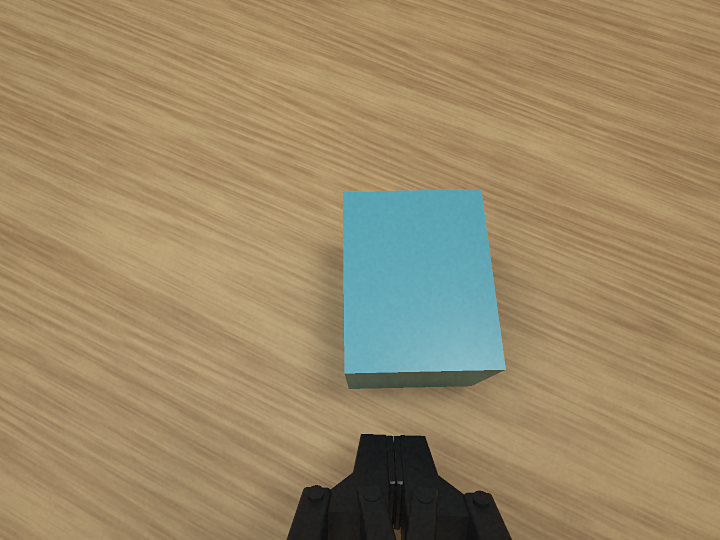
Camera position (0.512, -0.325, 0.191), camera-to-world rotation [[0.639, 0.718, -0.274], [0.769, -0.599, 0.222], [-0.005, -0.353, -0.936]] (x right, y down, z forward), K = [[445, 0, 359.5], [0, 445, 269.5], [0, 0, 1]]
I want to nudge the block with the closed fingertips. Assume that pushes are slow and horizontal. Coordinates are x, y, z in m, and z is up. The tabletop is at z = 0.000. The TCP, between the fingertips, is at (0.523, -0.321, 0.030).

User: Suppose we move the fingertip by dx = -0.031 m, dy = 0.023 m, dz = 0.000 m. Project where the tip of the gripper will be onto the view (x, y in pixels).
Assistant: (382, 341)

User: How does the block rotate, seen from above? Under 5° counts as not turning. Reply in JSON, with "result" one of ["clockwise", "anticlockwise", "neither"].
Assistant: {"result": "clockwise"}

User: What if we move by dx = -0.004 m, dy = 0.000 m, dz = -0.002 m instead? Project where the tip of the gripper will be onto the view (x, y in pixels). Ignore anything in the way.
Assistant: (384, 448)

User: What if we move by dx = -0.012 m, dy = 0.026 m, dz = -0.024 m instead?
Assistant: (416, 386)
